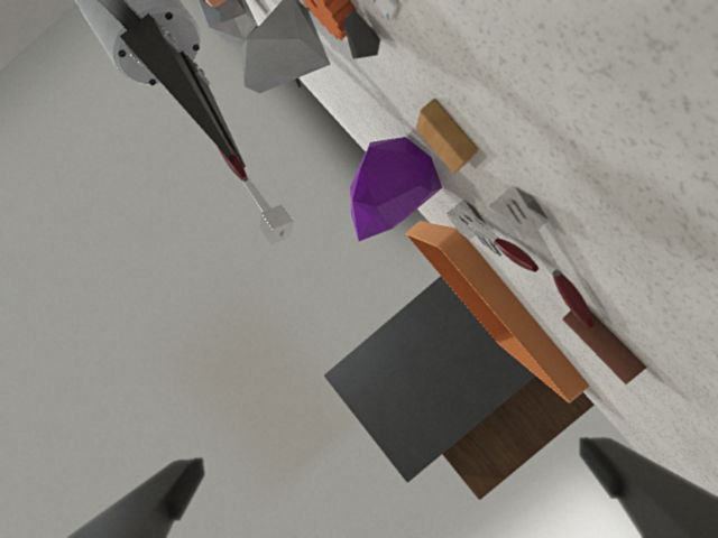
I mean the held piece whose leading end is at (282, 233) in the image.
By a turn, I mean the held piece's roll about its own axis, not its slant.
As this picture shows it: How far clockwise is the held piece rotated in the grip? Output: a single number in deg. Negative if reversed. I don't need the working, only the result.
31
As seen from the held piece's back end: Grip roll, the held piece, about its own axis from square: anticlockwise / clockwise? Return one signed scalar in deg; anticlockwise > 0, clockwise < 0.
31
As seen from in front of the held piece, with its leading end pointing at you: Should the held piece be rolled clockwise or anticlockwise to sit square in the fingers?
Anticlockwise
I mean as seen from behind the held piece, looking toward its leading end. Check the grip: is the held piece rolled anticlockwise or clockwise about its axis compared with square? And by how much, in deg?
31° anticlockwise
